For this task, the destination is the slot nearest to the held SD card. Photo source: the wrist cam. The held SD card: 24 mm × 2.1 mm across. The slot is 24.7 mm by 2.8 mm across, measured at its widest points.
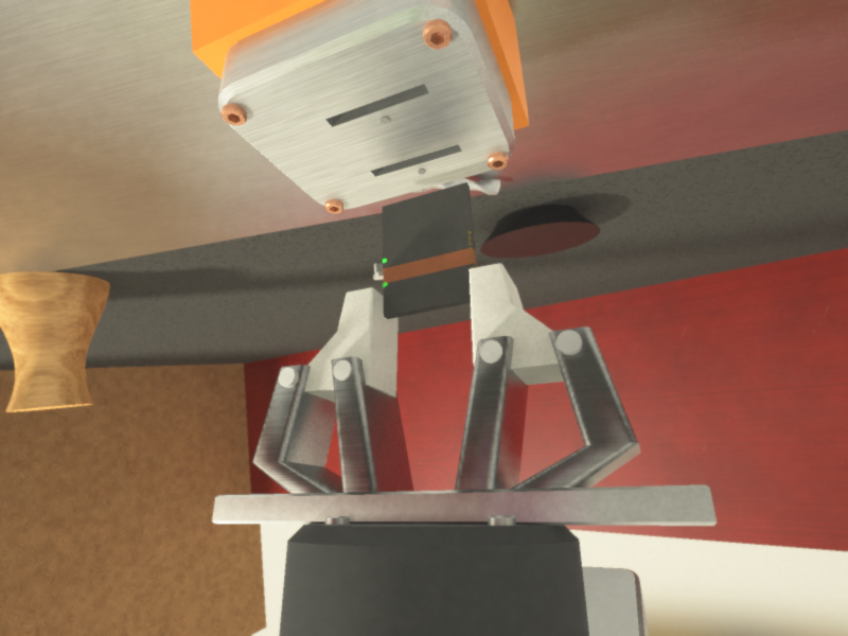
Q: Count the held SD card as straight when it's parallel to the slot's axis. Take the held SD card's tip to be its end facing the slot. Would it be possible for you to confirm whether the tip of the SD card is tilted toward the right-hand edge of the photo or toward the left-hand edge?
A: It is tilted toward the left-hand edge.
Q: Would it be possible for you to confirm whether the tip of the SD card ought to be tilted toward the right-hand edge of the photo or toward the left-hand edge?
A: It ought to be tilted toward the right-hand edge.
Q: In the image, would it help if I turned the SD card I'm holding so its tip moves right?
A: Yes
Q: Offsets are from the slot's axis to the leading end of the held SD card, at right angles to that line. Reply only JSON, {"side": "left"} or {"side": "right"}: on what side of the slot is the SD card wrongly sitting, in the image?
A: {"side": "right"}
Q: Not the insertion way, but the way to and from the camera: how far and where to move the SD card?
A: 5 mm closer to the camera
